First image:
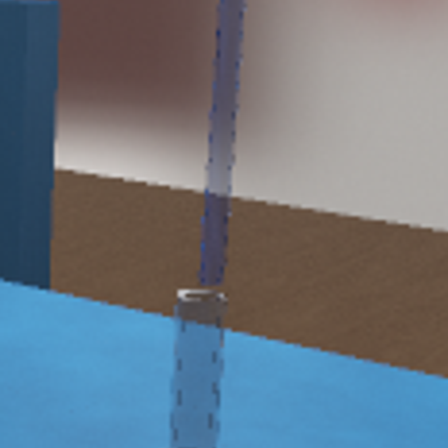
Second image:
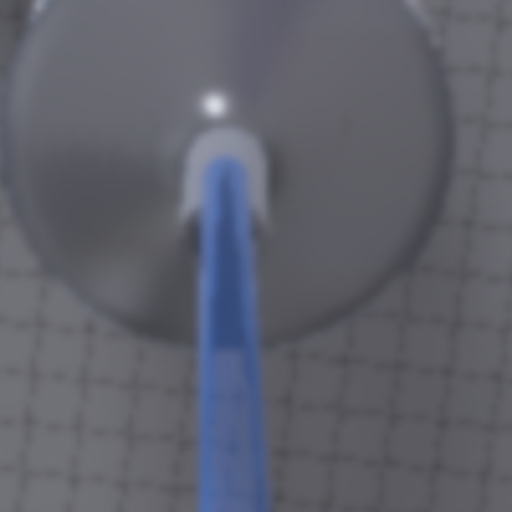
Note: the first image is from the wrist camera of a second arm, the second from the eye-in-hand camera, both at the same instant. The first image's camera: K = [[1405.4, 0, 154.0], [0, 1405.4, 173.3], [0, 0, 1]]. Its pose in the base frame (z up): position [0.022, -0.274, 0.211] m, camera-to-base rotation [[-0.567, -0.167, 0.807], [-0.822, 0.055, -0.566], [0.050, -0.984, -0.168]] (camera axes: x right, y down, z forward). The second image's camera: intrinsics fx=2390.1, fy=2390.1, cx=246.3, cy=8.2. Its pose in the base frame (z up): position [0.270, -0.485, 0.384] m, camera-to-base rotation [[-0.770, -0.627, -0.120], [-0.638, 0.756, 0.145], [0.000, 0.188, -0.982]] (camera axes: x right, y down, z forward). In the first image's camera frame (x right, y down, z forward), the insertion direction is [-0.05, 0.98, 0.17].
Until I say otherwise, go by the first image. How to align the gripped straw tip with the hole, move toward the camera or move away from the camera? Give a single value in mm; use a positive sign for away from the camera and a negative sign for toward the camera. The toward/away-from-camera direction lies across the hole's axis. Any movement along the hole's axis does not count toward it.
-6.7

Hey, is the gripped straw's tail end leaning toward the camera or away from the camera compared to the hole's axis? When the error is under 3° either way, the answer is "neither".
neither
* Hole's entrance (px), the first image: x=201, y=295
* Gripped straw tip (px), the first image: x=211, y=283
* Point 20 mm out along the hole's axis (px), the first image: x=207, y=191
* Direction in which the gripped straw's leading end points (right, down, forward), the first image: [-0.07, 0.98, 0.17]
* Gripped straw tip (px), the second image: x=225, y=178
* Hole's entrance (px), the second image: x=223, y=241
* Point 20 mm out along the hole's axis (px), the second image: x=221, y=300
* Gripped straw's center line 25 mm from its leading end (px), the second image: x=226, y=248
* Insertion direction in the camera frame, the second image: [0.00, -0.19, 0.98]
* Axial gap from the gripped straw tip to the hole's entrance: 0.9 mm
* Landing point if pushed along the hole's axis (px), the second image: x=225, y=176
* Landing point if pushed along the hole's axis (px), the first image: x=211, y=287
